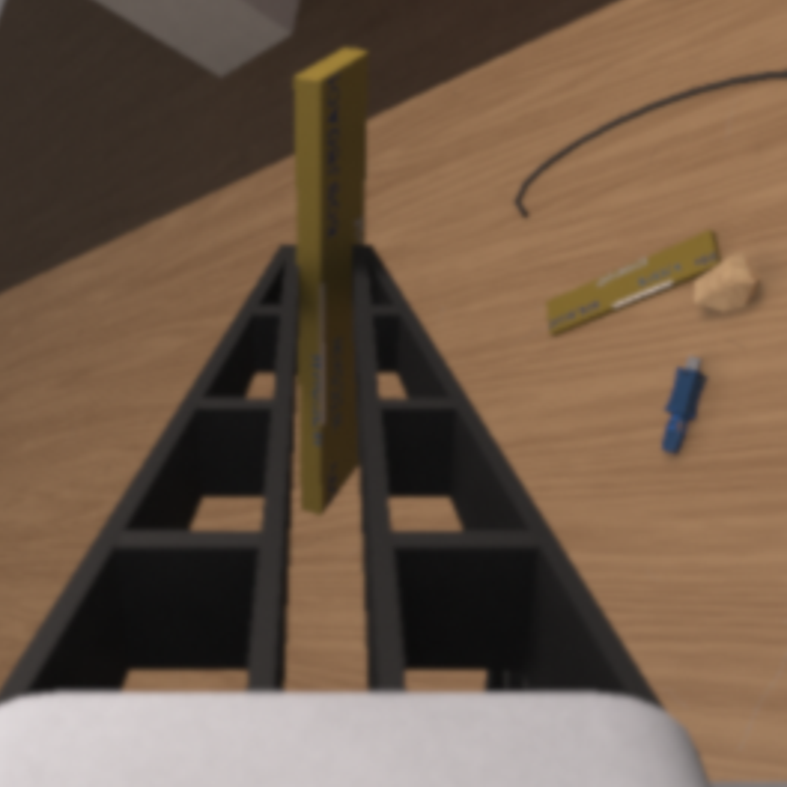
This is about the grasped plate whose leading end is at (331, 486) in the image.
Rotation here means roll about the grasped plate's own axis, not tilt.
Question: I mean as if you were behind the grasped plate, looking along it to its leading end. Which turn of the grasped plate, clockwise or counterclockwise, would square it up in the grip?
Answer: counterclockwise

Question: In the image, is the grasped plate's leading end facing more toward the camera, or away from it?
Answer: away

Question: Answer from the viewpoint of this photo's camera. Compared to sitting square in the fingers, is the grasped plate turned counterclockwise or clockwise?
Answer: clockwise
